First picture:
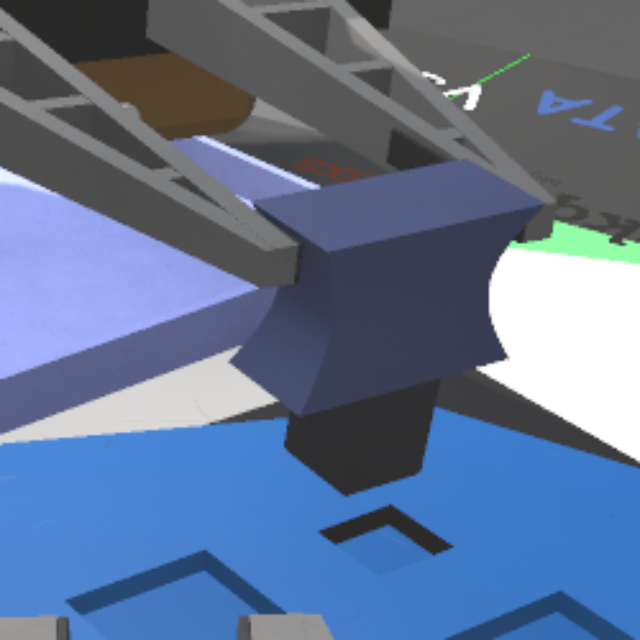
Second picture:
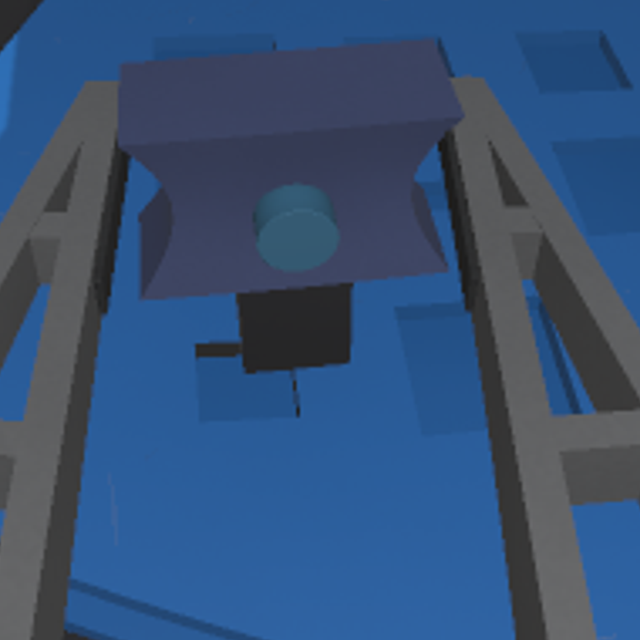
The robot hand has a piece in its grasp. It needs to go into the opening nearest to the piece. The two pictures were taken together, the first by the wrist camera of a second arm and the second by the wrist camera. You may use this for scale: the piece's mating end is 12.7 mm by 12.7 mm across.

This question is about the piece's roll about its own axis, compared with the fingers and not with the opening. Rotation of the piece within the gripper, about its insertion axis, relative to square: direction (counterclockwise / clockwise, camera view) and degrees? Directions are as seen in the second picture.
counterclockwise, 6°
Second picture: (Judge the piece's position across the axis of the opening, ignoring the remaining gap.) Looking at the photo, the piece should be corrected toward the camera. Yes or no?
No
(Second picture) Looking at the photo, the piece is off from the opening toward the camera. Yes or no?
Yes
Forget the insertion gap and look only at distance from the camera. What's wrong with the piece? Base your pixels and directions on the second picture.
Too close to the camera.
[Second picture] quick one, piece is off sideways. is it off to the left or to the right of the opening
to the right
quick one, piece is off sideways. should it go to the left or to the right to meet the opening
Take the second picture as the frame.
to the left
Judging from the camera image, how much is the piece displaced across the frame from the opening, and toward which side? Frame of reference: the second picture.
5 mm toward the right
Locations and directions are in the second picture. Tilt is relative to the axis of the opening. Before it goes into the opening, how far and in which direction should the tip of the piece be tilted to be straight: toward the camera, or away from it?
4° away from the camera
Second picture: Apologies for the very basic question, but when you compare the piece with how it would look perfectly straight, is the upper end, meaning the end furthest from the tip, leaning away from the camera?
Yes
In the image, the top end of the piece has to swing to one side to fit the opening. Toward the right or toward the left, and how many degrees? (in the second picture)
Toward the right, 4°
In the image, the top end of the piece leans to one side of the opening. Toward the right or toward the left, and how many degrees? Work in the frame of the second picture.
Toward the left, 4°
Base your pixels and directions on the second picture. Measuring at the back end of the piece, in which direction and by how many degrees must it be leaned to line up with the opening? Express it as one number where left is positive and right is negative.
-4°
